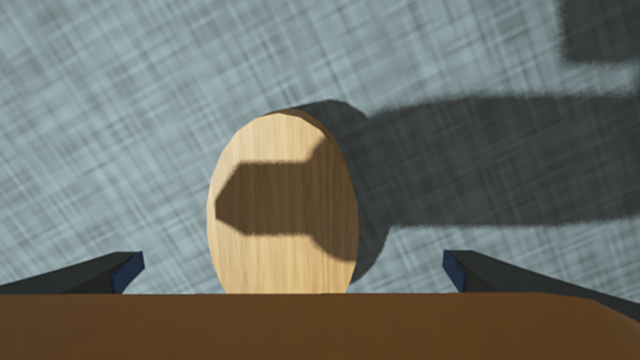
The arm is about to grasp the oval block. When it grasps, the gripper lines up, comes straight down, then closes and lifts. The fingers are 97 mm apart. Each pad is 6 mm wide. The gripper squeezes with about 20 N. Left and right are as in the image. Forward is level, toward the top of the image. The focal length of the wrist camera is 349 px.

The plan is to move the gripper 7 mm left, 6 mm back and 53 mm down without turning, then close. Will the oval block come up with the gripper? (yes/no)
yes

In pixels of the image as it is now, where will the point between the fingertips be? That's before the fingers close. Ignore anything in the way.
(288, 217)

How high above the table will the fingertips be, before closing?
17 mm
